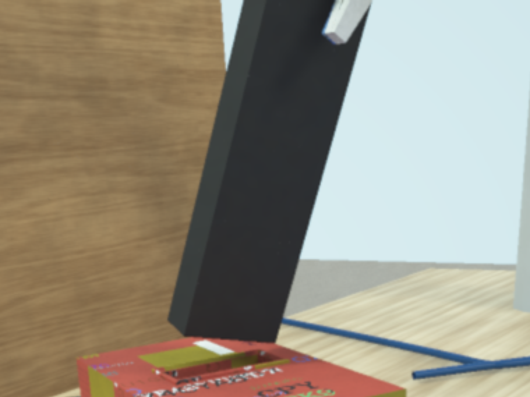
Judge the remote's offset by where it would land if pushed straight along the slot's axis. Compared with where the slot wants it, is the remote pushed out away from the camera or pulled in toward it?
Pushed out
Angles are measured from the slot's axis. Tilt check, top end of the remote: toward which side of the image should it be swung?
Left
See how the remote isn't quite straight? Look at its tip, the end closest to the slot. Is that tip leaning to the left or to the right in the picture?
Left
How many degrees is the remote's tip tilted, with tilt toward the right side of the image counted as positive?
-18°
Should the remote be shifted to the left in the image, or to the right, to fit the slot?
It should be shifted to the left.
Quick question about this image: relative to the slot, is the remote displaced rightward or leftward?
It's displaced rightward.
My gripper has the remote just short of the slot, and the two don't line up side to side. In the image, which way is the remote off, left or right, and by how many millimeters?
Right, 1 mm
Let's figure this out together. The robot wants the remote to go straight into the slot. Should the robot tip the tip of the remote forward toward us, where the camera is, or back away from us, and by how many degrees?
Forward toward us, 6 degrees.
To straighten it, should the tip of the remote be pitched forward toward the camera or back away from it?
The tip should be pitched forward toward the camera.
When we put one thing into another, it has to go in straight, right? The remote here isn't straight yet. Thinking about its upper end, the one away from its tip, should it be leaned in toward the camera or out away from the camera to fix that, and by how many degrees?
Out away from the camera, 6 degrees.
